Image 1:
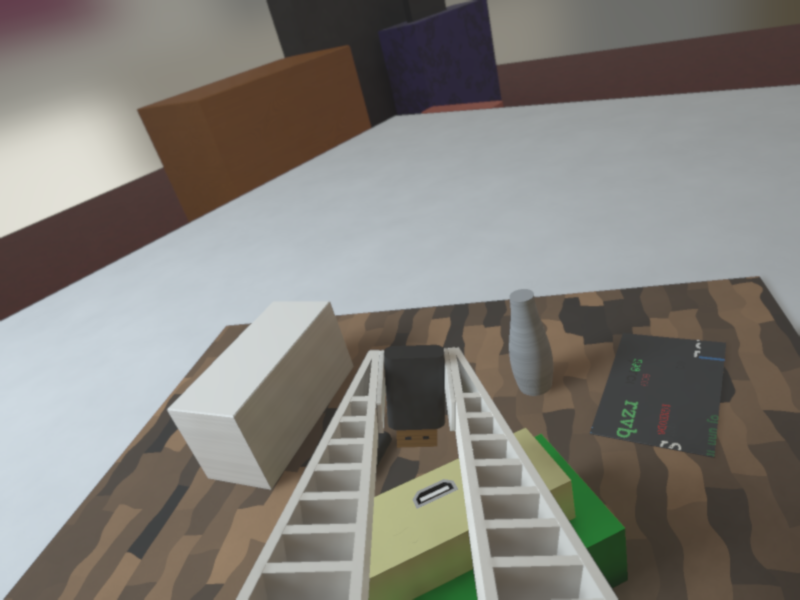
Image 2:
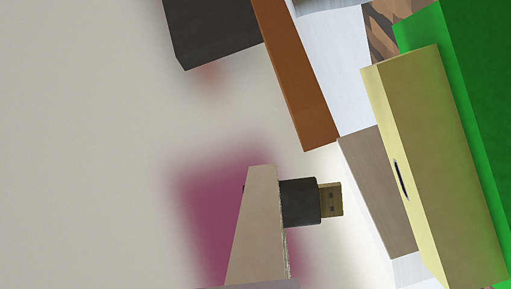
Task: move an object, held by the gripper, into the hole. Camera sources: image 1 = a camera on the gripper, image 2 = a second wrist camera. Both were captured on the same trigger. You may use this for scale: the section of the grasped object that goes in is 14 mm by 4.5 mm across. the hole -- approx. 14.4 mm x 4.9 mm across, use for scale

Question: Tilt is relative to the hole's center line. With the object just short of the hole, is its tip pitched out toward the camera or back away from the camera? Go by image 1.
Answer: Out toward the camera

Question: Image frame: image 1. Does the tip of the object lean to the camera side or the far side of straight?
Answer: It leans to the camera side, by 2°.

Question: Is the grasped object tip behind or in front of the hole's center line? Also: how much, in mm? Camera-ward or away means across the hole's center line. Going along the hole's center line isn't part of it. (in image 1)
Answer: Behind, 2.5 mm

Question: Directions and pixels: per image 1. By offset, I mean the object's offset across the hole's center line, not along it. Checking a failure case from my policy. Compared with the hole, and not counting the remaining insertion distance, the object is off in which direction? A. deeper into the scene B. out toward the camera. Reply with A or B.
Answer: A

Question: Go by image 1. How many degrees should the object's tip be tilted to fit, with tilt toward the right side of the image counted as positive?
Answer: 12°

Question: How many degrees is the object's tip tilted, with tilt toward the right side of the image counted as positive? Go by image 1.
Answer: -12°

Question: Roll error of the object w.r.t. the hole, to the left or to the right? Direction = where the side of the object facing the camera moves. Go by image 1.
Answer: Left

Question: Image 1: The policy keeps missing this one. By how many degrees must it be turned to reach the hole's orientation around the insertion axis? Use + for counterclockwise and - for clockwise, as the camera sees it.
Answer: 19°

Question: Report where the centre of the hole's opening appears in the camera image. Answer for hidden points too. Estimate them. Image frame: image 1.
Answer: (434, 492)

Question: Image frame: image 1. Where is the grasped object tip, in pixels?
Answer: (417, 443)

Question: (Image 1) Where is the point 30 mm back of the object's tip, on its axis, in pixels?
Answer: (414, 371)

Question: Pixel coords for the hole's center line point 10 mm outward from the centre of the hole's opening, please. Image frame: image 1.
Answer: (428, 473)

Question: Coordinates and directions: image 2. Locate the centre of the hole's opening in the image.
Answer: (400, 179)

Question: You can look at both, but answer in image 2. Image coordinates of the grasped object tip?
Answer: (341, 197)

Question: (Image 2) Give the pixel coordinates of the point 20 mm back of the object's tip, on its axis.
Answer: (290, 203)

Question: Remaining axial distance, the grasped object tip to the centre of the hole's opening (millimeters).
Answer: 23.0 mm

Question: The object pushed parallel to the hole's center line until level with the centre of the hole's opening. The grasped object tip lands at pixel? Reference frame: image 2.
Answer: (398, 178)

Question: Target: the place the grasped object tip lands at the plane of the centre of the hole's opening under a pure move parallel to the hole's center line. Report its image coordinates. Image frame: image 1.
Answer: (431, 487)
